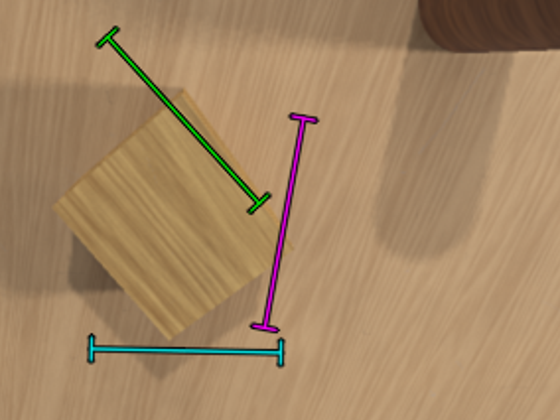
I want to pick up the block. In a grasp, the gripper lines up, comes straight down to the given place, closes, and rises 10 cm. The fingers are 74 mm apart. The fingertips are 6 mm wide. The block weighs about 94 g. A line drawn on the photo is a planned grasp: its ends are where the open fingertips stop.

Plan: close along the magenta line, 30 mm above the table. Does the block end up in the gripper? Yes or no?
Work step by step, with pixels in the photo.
Open fingertips: (264, 328) and (303, 118)
Way in: clear.
The fingers overlap it by 23 mm from their tips.
They meet a corner or a slope.
That's too steep for friction to hold.
Answer: No
